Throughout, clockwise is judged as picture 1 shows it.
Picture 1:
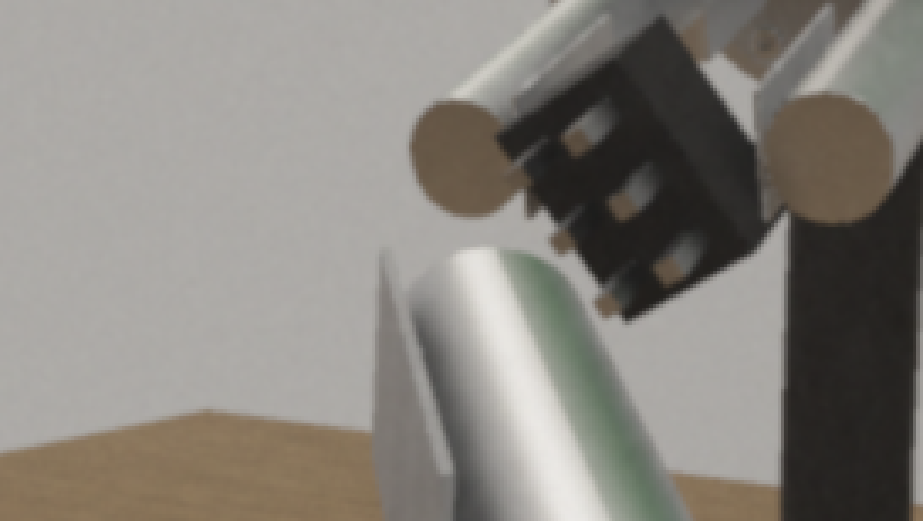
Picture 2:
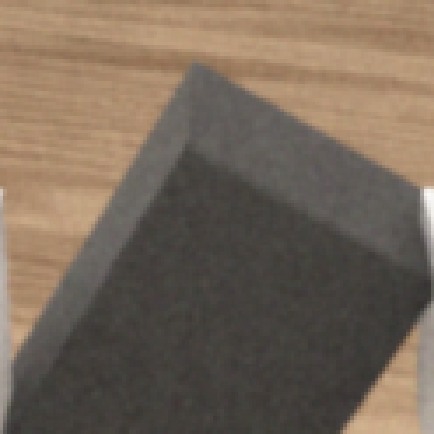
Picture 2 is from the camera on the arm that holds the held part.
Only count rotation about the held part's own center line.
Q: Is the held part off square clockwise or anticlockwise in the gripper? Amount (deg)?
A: 31 degrees anticlockwise
